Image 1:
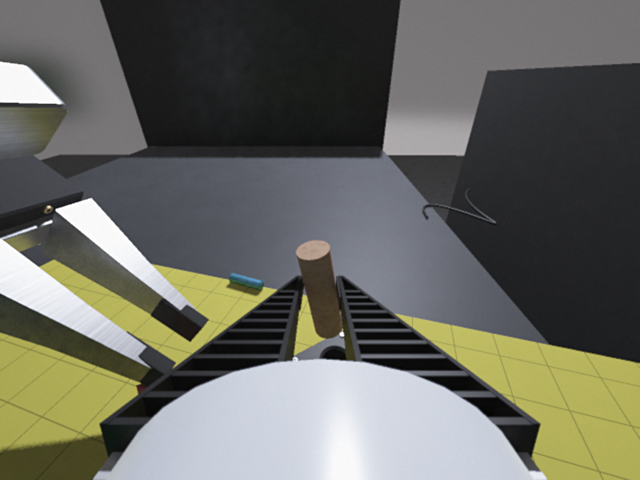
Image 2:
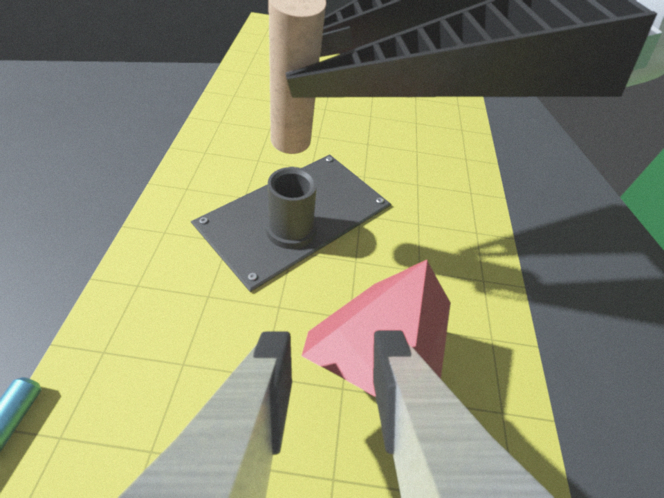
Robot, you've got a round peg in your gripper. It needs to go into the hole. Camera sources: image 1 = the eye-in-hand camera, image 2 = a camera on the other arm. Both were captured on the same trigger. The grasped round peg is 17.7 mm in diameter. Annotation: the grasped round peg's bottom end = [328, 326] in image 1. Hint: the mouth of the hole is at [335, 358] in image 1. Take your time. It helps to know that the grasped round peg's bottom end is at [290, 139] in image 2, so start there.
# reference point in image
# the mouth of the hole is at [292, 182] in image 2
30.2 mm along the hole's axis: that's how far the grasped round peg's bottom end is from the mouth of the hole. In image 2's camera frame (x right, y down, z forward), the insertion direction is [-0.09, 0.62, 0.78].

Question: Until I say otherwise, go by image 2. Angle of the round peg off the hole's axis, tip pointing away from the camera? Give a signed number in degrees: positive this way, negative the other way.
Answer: 9

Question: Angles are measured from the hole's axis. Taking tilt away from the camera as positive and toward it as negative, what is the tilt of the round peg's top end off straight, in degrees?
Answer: -9°

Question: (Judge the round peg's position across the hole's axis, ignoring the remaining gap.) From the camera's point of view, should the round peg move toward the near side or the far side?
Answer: Toward the far side.

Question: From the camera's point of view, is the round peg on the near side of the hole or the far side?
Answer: The near side.
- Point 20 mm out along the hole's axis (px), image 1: [336, 339]
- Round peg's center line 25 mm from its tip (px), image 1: [322, 298]
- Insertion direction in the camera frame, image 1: [0.00, 0.86, 0.52]
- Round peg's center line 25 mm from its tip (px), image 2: [293, 91]
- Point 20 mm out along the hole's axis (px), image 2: [293, 150]
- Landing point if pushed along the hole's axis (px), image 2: [290, 189]
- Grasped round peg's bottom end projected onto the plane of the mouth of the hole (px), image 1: [327, 356]
